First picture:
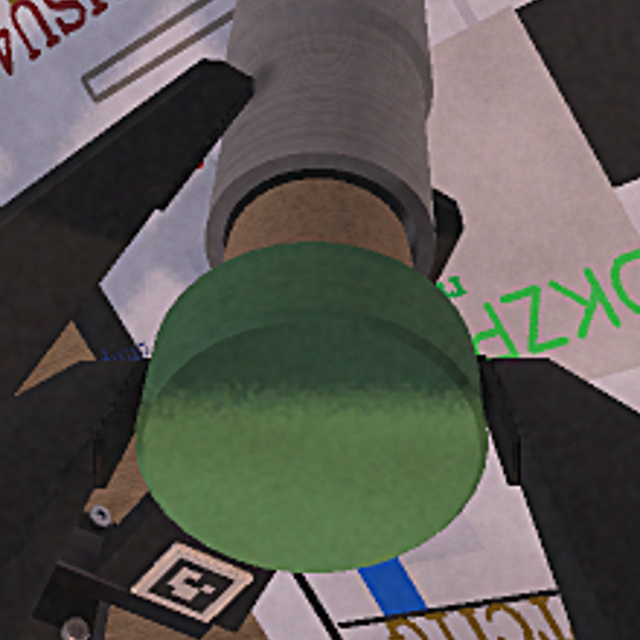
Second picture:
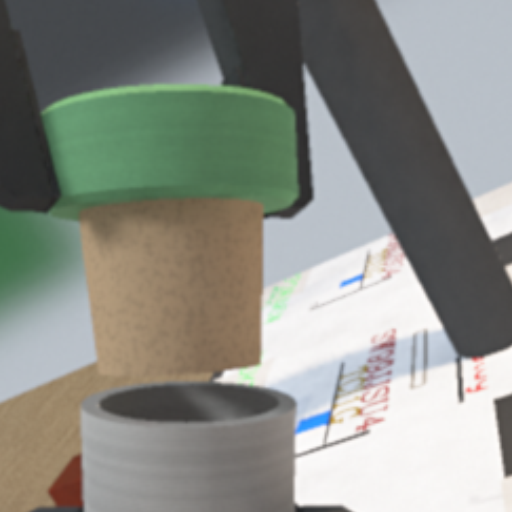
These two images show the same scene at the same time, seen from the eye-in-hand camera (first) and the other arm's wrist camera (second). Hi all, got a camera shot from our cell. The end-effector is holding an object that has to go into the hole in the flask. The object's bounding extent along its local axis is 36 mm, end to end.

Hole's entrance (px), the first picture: [320, 246]
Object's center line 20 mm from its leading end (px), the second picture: [172, 228]
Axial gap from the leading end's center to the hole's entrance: 4.7 mm
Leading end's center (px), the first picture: [318, 257]
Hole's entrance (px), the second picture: [189, 401]
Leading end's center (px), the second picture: [180, 367]
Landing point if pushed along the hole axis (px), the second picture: [180, 398]
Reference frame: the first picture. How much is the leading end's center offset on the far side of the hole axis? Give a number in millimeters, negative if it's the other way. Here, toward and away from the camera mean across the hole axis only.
-2.1
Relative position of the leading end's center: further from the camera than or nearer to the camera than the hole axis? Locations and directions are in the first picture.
Nearer
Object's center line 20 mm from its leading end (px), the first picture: [315, 357]
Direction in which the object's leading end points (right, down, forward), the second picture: [0.05, 0.99, 0.10]
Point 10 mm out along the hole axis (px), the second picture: [189, 332]
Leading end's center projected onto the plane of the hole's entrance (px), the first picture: [319, 234]
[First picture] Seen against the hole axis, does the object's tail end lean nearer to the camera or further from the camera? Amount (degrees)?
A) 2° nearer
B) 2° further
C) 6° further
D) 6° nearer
D
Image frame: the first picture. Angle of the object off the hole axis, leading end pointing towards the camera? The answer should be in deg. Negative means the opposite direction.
-6
